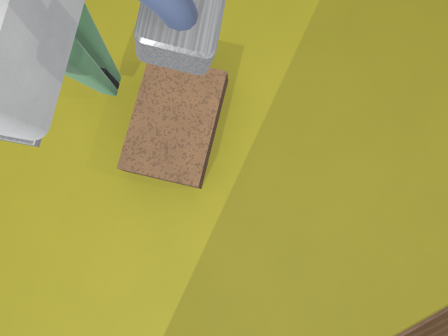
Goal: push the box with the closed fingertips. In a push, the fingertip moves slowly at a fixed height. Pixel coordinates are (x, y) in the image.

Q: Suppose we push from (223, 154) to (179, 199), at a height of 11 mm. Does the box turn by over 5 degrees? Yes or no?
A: Yes
